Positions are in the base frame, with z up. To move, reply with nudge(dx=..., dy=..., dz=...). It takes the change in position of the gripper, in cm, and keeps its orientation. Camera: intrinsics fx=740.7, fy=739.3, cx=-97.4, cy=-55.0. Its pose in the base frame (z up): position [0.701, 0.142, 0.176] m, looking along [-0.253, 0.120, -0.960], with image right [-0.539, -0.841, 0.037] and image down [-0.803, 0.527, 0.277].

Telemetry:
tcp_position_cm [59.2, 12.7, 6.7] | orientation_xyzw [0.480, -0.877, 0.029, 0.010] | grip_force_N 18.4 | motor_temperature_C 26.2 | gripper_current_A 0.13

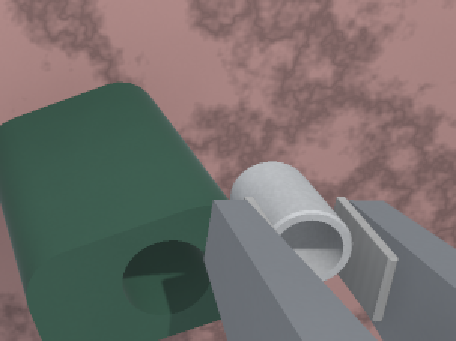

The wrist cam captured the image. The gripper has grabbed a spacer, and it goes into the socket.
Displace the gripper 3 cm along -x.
nudge(dx=-3.0, dy=0.0, dz=0.0)

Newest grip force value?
18.4 N

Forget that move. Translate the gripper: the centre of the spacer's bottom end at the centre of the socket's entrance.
nudge(dx=-1.1, dy=2.5, dz=-0.5)
